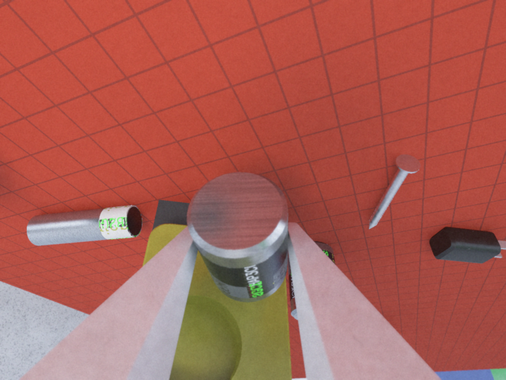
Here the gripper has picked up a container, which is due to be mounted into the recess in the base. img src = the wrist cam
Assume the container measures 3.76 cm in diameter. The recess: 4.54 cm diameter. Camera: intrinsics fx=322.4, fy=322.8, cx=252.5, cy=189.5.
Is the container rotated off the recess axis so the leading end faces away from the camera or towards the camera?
Away

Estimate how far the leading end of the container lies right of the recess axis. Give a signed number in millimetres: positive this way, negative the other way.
11.0

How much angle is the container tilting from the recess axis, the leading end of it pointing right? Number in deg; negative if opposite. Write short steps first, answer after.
Leading end at (249, 265)
50 mm back along its center line: (237, 210)
If it were straight, that would be at (274, 209)
The difference has a component of 34.9 px left
At about 2.69 px/mm, that's 34.9 / 2.69 = 13.0 mm
Its back end leans asin(13.0 / 50) = 15° that way, so its leading end points right
Answer: 15

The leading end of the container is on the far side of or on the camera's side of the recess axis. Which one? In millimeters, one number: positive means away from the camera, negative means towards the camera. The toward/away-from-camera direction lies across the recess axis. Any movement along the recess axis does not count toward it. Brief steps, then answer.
Leading end at (249, 265), recess at (193, 344)
Gap along the axis ≈ 15.9 mm
Pushed straight in, it lands at (243, 277)
Its miss has a component of 80.8 px away from the camera
Scale that way ≈ 2.05 px/mm
Offset = 80.8 / 2.05 = 39.4 mm
Answer: 39.4

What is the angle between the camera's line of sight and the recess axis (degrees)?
12

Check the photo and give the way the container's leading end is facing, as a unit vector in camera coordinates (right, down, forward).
[0.08, 0.59, 0.80]

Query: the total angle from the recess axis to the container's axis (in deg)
16

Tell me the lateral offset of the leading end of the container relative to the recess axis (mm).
40.8
